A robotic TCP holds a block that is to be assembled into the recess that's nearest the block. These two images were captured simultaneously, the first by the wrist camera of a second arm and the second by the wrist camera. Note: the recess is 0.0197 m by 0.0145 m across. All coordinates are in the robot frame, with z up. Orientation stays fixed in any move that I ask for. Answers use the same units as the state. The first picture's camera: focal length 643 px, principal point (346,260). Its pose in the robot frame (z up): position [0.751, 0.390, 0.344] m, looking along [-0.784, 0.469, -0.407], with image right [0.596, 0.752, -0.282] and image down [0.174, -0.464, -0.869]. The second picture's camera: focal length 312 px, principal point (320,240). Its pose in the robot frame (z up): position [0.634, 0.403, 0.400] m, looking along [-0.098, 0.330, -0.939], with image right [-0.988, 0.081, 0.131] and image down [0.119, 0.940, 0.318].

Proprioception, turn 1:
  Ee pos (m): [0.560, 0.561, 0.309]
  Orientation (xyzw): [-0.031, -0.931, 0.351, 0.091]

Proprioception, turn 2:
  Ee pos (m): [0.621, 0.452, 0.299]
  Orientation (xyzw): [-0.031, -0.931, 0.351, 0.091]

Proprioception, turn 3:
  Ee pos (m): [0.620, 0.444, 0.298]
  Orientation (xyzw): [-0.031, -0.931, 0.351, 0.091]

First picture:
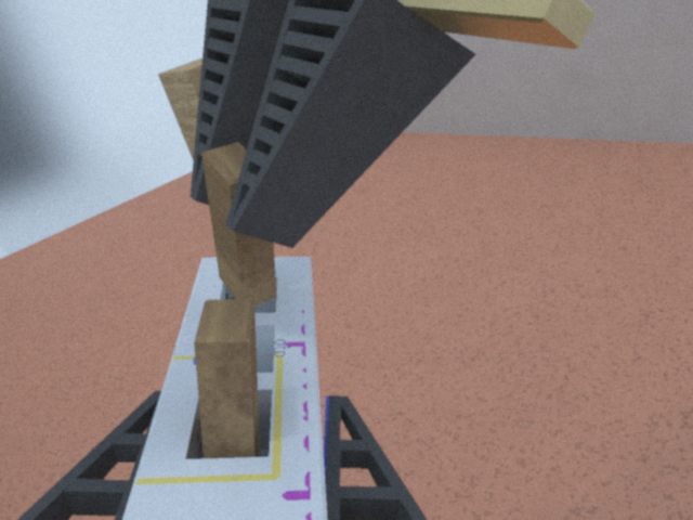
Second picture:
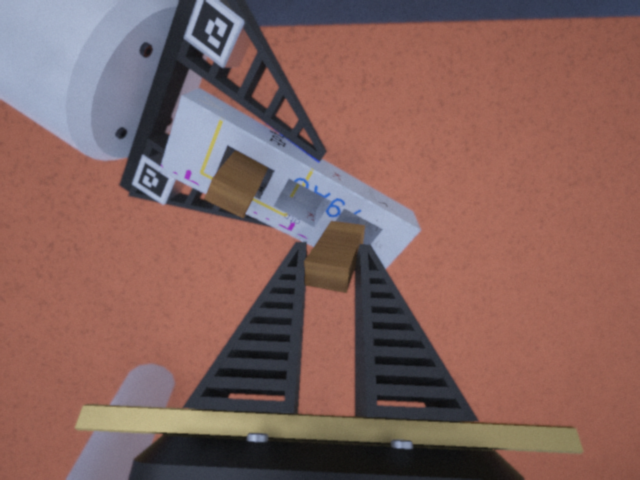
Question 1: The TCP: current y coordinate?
0.444
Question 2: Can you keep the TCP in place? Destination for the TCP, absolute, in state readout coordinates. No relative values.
[0.620, 0.444, 0.298]
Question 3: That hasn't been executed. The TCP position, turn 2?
[0.621, 0.452, 0.299]
